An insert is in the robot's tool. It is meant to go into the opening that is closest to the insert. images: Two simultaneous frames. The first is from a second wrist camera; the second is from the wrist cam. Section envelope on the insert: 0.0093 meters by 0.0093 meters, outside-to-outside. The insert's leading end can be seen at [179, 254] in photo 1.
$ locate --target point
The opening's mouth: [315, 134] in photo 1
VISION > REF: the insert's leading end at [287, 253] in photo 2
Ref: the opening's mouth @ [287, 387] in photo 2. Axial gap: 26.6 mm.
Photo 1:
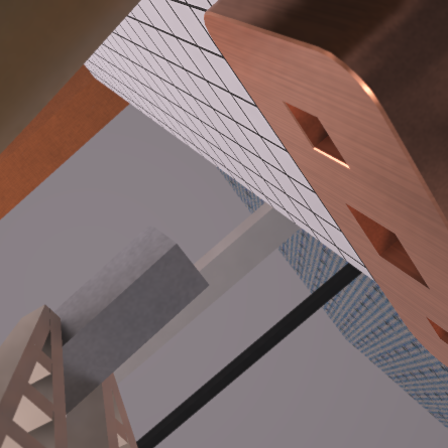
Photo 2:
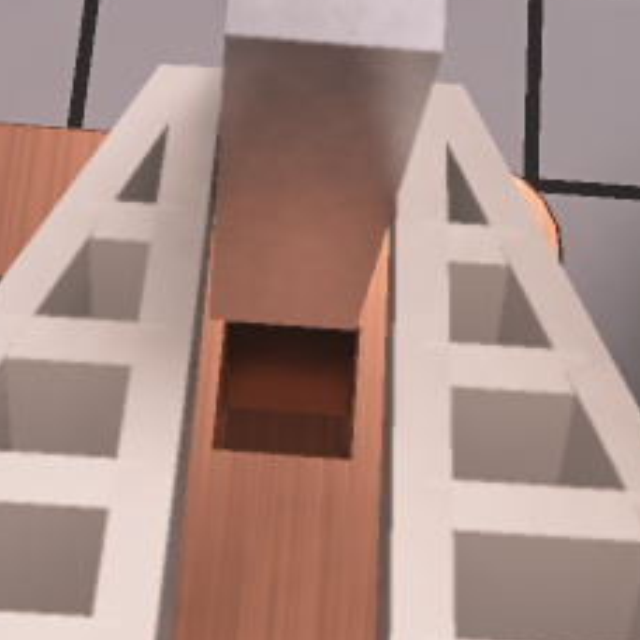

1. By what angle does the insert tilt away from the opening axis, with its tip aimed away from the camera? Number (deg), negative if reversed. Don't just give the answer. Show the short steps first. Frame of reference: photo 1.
If it were straight, the insert would be seen about 89° from end-on
It's seen about 83° from end-on
Its back end leans 89 - 83 = 6° toward the camera, so its tip points away from the camera
So: 6
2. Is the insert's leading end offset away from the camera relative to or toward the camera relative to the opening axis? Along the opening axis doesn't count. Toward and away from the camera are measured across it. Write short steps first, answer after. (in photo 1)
Photo 1: tip at [179, 254], opening at [315, 134]
Photo 2: tip at [287, 253], opening at [287, 387]
Let g be the gap along the axis, d the offset away from photo 1's camera, and s the offset downward in photo 1
s ≈ 0.3 mm
In photo 1 it looks 26.0 mm out along the axis: 0.97 g + 0.24 d = 26.0
In photo 2 it looks 8.4 mm out along the axis: 0.3 g + 0.81 d - 0.51 s = 8.4
Solving: g = 26.6 mm, d = 0.7 mm
So: Away
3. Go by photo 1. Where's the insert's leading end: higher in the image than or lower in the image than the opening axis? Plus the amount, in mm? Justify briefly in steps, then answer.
Tip at [179, 254], opening at [315, 134]
Gap along the axis ≈ 26.6 mm
Pushed straight in, it lands at [315, 136]
Its miss has a component of 1.9 px down in the image
Scale that way ≈ 6.74 px/mm
Offset = 1.9 / 6.74 = 0.3 mm
So: Lower, 0.3 mm
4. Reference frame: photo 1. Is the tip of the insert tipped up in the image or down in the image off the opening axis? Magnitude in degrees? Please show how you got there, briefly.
Tip at [179, 254]
20 mm back along its center line: [82, 342]
If it were straight, that would be at [81, 339]
The difference has a component of 2.7 px down in the image
At about 6.54 px/mm, that's 2.7 / 6.54 = 0.4 mm
Its back end leans asin(0.4 / 20) = 1° that way, so its tip points up in the image
So: Up, 1°
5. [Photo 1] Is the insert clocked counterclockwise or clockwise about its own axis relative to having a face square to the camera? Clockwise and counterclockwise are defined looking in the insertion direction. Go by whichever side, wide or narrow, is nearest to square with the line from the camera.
Clockwise
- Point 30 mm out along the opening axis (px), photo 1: [161, 267]
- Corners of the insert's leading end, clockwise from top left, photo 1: [150, 224], [176, 243], [209, 285], [182, 264]
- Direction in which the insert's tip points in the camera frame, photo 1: [0.74, -0.67, 0.00]
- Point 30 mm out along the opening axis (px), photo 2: [297, 240]
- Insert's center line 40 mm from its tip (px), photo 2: [326, 25]
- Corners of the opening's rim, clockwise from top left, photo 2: [227, 319], [357, 329], [348, 457], [215, 446]
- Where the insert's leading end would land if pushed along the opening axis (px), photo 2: [279, 381]
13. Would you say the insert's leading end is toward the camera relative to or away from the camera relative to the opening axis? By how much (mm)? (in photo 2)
Away, 0.4 mm
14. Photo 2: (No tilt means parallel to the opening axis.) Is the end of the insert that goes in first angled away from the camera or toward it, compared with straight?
away
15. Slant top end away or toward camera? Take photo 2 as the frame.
away
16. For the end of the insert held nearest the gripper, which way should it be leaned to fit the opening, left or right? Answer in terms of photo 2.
left
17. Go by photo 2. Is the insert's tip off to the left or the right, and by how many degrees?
The left, 2°
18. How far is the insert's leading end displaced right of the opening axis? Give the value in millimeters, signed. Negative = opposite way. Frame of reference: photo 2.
-0.6
